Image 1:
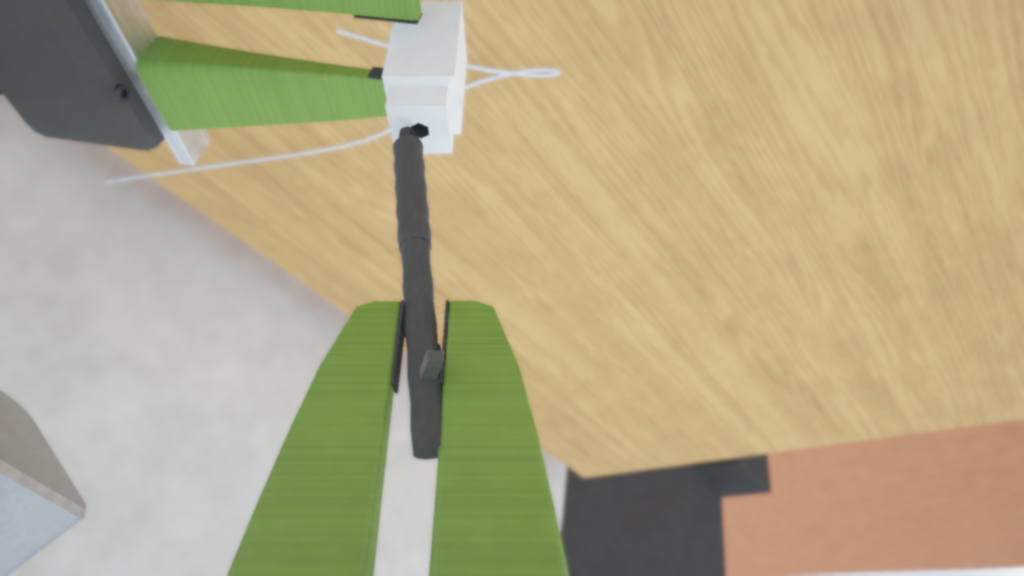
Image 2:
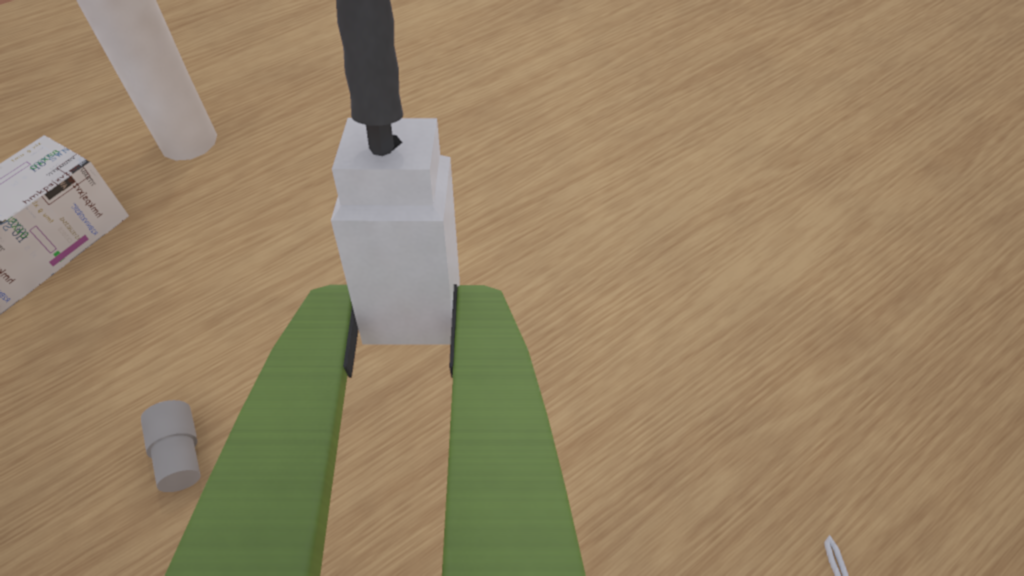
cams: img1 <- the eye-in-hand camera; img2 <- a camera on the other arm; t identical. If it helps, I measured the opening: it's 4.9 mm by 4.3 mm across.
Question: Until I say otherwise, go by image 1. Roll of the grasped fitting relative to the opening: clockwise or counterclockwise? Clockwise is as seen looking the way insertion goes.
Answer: clockwise
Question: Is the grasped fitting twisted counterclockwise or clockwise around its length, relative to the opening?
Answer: clockwise
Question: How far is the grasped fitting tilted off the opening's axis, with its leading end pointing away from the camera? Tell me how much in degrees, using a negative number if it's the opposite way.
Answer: 2
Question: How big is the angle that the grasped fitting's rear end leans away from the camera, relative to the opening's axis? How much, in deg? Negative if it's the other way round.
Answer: -2
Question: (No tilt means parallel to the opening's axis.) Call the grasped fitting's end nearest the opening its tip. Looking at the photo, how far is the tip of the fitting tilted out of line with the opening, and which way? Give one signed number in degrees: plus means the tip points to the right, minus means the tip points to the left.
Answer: -8°
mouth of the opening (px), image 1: [419, 130]
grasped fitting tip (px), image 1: [406, 131]
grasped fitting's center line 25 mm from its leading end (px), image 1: [412, 210]
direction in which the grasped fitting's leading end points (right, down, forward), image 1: [-0.14, -0.80, 0.59]
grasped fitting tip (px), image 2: [382, 151]
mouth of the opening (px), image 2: [386, 142]
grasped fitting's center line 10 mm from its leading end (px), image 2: [373, 86]
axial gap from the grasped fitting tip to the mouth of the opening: 0.4 mm
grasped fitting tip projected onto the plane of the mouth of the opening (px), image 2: [382, 153]
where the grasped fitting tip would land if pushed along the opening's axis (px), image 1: [406, 129]
